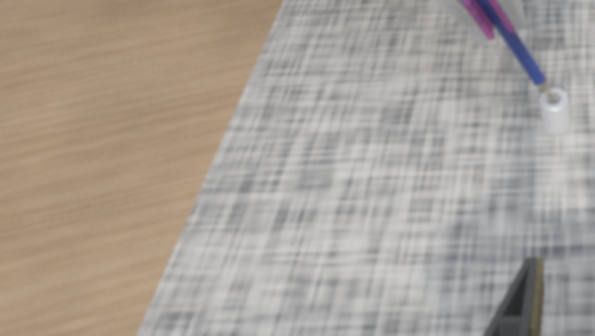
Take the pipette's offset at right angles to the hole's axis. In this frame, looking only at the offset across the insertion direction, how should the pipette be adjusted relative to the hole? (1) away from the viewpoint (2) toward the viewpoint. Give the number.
1
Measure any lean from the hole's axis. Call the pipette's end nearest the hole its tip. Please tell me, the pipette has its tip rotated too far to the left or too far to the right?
Too far to the right.
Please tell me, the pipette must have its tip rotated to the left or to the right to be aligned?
To the left.
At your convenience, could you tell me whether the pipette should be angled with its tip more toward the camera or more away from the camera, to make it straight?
Toward
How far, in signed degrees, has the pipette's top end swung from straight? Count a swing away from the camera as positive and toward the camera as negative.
-2°
